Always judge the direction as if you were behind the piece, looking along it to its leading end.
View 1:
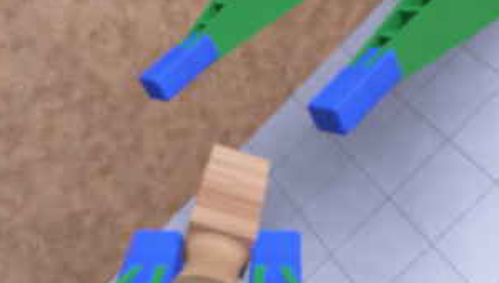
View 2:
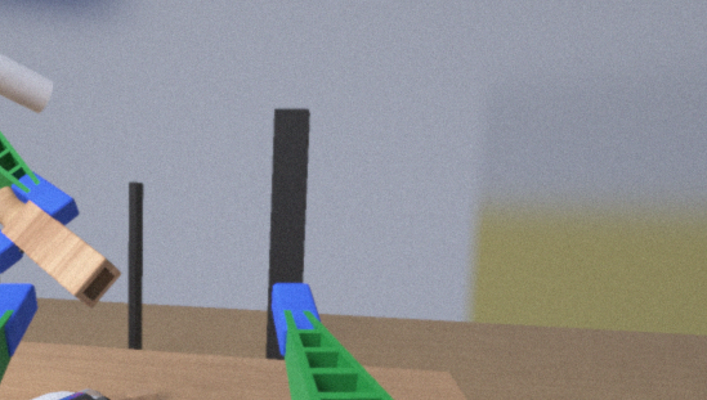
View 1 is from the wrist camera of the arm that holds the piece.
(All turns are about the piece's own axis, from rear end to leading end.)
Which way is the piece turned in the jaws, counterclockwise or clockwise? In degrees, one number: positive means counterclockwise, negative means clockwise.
-17
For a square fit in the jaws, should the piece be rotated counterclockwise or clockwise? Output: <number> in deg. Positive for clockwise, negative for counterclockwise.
-17
